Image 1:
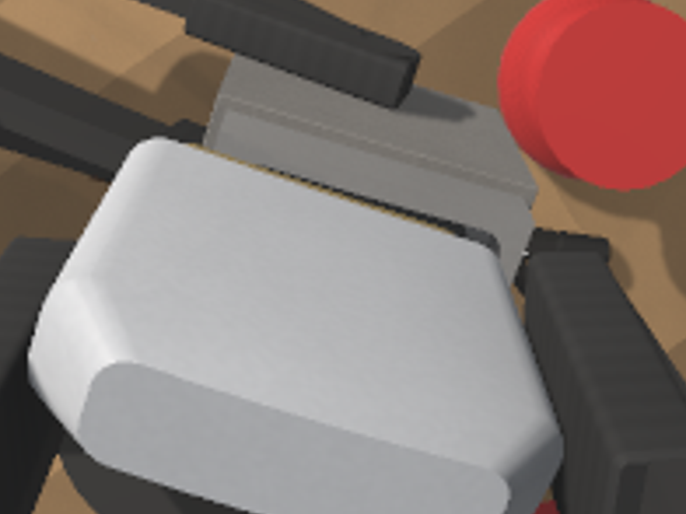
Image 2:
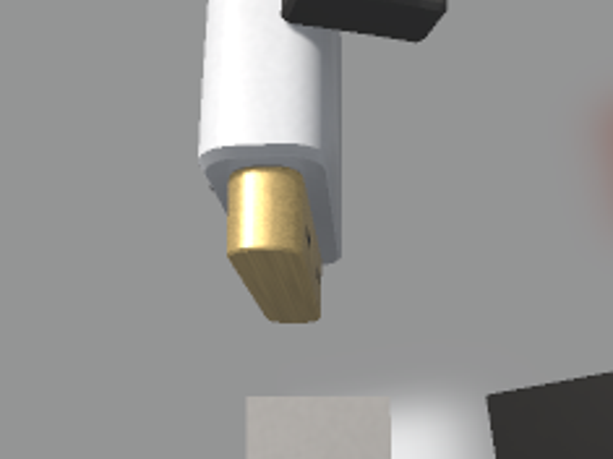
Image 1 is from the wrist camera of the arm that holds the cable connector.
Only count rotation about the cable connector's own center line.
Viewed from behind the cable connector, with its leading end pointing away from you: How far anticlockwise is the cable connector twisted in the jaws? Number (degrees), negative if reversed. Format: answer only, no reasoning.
-19
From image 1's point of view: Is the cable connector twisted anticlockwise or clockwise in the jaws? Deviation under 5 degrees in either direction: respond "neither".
clockwise
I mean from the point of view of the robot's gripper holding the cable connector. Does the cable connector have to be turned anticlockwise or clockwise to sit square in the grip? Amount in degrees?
19 degrees anticlockwise
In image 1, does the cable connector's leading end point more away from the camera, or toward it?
away
